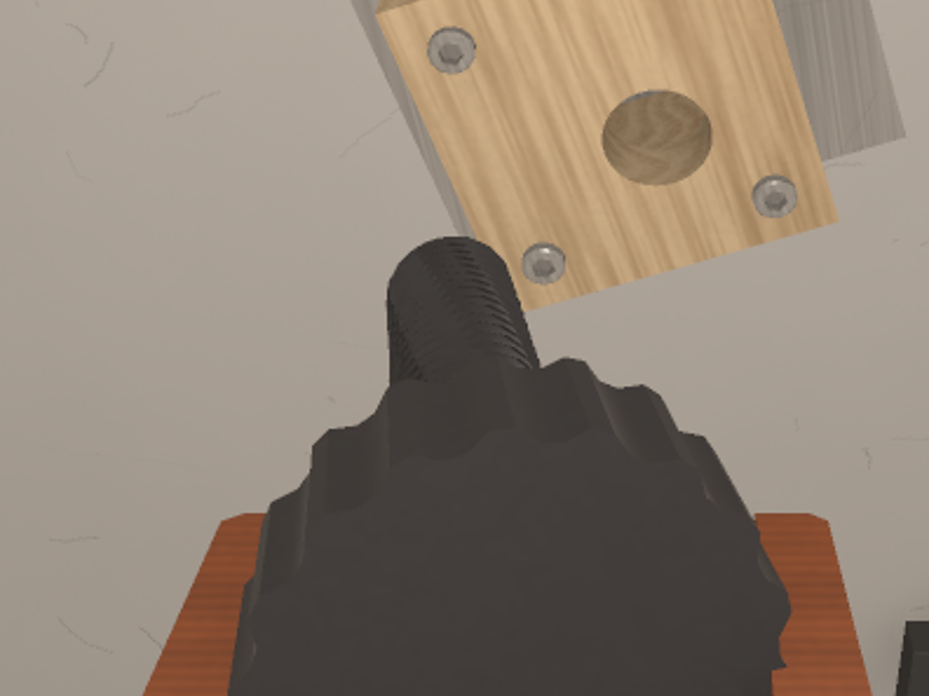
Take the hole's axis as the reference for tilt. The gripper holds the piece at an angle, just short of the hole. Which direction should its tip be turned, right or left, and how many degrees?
Right, 9 degrees
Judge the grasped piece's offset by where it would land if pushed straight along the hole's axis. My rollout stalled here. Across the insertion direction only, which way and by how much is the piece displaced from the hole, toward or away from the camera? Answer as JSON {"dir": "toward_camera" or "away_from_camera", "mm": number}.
{"dir": "toward_camera", "mm": 2}
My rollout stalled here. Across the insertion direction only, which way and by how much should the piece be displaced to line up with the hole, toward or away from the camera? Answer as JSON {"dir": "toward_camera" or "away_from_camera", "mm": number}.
{"dir": "away_from_camera", "mm": 2}
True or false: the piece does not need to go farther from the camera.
False
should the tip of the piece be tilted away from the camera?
no
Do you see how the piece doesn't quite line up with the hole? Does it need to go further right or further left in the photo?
It needs to go further right.
